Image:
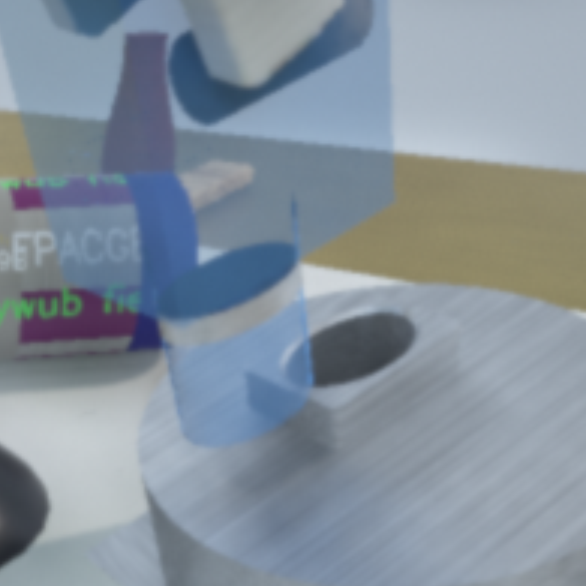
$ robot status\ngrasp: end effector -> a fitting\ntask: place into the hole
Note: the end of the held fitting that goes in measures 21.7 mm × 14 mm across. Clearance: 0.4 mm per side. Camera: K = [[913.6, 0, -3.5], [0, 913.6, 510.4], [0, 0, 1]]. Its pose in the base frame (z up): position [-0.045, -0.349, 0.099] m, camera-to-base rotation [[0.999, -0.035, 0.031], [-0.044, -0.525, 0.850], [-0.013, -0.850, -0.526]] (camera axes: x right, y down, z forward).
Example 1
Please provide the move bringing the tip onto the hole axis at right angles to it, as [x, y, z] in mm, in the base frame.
[17.8, 10.2, 6.3]
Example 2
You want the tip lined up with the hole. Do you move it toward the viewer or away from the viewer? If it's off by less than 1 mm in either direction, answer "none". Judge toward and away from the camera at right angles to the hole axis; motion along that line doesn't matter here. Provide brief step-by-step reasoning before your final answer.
Tip at (247, 408), hole at (349, 345)
Gap along the axis ≈ 1.2 mm
Pushed straight in, it lands at (248, 415)
Its miss has a component of 59.1 px toward the viewer
Scale that way ≈ 3.87 px/mm
Offset = 59.1 / 3.87 = 15.3 mm
So: away
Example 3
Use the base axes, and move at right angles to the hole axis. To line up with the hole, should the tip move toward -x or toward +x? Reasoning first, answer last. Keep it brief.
Move to the right ≈ 15.1 mm, along [0.94, -0.28, 0.21]
Move away from the viewer ≈ 15.3 mm, along [0.24, 0.95, 0.21]
x: 15.1 × 0.94 + 15.3 × 0.24 = 17.9 mm
So: +x
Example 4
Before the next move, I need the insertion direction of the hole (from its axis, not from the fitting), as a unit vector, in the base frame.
[0.26, 0.14, -0.96]
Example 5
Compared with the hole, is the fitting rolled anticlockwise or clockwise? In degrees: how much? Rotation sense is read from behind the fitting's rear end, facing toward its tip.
clockwise, 1°
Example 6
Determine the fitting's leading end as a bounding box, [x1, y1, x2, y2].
[185, 372, 309, 447]
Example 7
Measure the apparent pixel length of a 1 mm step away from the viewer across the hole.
3.6
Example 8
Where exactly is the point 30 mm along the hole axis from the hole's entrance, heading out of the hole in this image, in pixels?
(345, 154)
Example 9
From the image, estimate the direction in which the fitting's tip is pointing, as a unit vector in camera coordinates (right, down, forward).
[0.29, 0.75, 0.60]
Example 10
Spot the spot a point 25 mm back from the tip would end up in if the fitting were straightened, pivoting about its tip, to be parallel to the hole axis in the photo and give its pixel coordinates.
(229, 253)
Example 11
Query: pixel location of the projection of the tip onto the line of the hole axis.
(349, 338)
